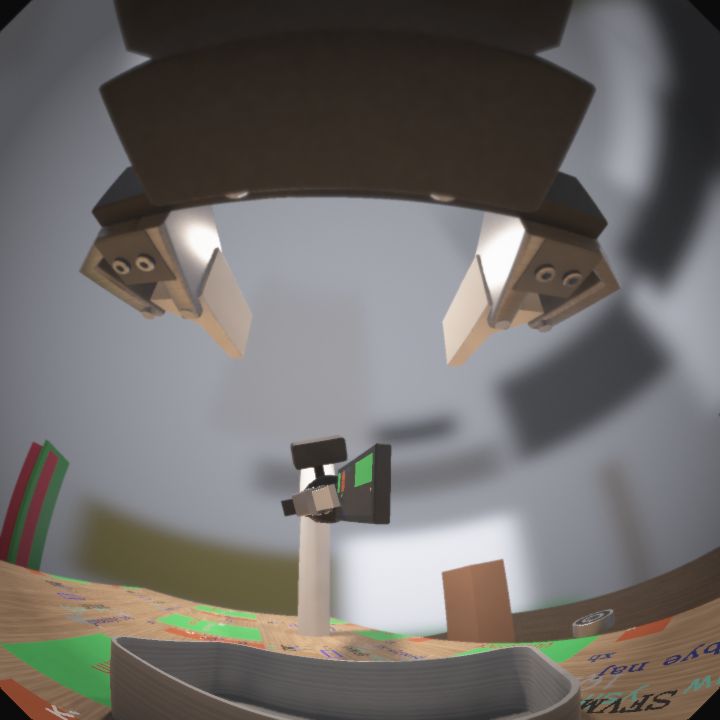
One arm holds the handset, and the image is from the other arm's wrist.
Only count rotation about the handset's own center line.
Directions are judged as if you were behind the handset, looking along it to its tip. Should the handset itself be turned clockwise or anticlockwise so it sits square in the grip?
Clockwise
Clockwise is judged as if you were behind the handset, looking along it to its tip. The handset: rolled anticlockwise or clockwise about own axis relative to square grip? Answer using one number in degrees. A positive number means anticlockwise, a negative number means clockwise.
19
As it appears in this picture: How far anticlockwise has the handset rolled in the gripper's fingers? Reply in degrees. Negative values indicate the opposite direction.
-19
